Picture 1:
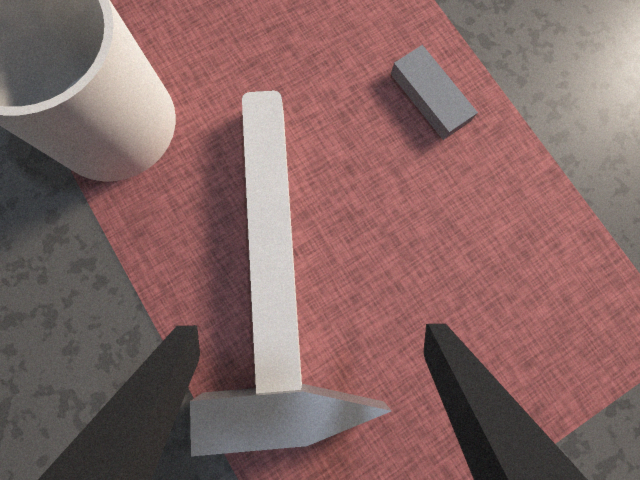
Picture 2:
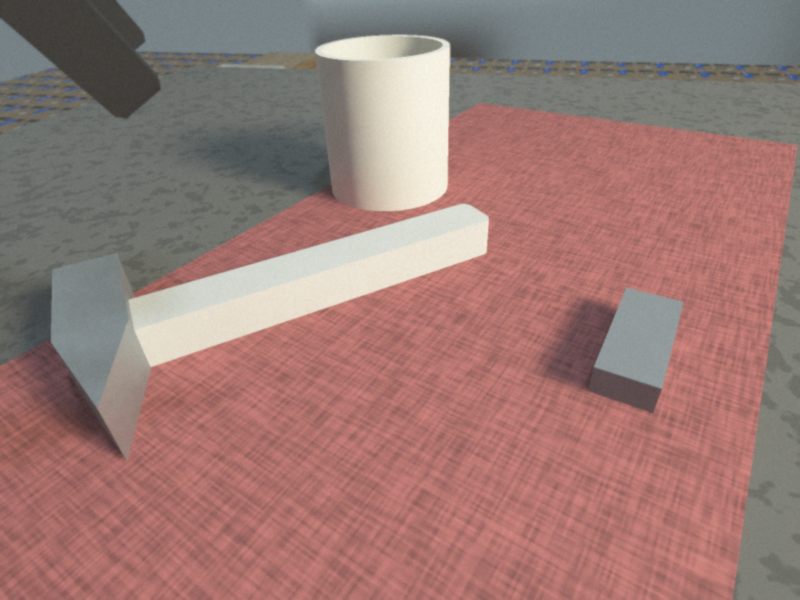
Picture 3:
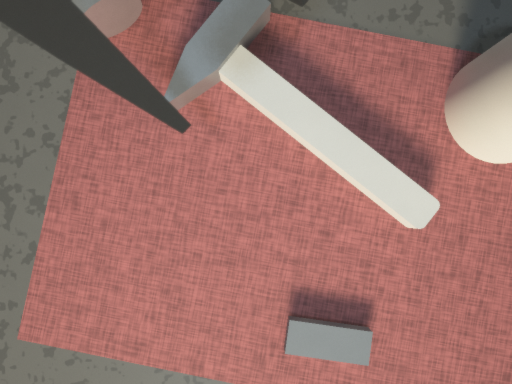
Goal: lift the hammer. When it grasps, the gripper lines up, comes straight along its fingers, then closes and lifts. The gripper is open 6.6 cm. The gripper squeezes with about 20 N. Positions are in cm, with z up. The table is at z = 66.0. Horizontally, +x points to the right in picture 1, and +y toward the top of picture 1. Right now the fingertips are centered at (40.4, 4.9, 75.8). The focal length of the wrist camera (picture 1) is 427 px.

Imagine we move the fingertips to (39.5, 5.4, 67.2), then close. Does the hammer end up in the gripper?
Yes
